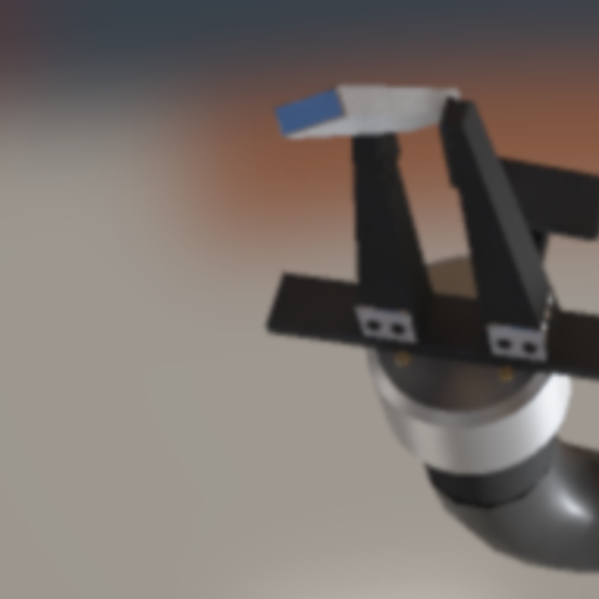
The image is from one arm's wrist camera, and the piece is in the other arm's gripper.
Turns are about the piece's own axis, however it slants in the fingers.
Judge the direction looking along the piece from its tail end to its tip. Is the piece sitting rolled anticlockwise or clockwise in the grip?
Clockwise

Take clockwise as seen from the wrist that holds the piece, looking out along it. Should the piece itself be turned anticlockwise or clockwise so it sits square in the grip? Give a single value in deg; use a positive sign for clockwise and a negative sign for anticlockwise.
-23

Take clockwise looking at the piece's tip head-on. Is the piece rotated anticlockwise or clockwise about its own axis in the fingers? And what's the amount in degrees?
23° anticlockwise
